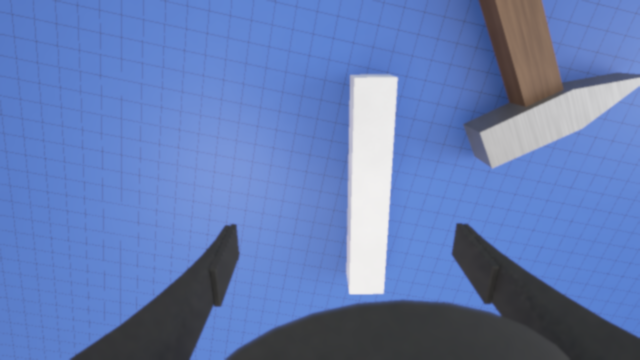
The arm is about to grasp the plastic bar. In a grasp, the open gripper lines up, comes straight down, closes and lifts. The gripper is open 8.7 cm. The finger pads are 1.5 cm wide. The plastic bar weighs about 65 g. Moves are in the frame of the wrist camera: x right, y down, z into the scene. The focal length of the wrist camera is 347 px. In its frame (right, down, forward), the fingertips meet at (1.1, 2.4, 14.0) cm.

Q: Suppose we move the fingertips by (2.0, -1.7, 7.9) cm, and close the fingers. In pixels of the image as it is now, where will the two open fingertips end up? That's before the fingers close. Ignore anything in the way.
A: (299, 191) and (437, 190)

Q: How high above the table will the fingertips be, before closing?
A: 1.0 cm

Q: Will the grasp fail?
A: No

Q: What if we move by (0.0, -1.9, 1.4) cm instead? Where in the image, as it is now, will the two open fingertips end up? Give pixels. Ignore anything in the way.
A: (245, 191) and (441, 190)

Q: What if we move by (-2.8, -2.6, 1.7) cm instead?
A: (185, 175) and (377, 174)
